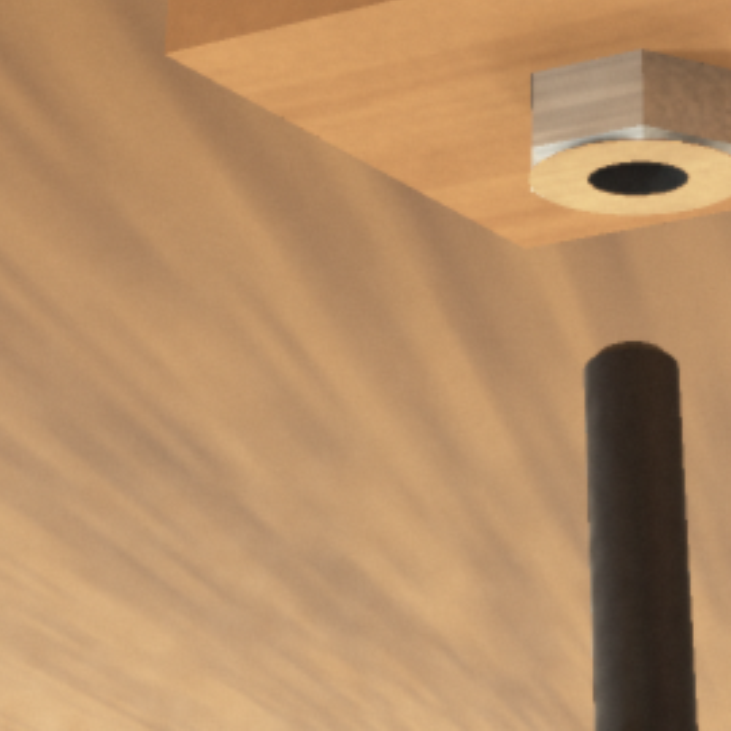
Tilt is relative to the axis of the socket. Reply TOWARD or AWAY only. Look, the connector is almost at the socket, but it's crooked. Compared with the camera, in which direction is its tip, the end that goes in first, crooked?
AWAY
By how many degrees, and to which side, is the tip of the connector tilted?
2° to the left
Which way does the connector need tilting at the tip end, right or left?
Right
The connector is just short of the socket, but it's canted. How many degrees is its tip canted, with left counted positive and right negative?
+2°
